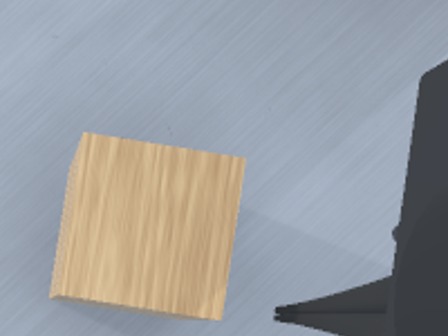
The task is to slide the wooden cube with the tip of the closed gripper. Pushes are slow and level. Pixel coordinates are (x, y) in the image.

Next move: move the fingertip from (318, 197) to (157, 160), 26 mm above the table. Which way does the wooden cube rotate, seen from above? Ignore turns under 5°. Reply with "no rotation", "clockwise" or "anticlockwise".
anticlockwise
